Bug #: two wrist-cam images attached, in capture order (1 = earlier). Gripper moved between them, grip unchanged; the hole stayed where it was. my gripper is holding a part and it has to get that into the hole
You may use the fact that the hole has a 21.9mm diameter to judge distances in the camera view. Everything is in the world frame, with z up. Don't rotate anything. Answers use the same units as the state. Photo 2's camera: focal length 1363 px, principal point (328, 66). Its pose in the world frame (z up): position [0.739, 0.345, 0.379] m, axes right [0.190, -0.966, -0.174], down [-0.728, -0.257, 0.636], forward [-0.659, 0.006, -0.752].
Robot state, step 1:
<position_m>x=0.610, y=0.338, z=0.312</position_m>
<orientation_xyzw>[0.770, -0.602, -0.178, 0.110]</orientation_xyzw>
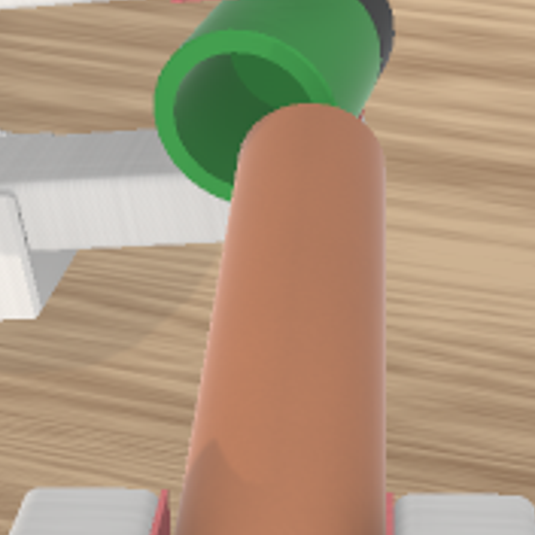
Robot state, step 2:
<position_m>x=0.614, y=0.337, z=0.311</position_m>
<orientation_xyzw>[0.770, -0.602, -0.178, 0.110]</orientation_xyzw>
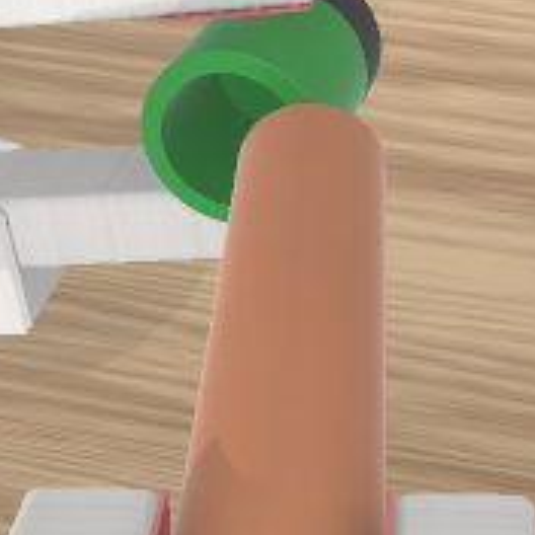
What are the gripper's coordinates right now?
x=0.614, y=0.337, z=0.311
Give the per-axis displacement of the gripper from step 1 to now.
x=0.004, y=-0.001, z=-0.001
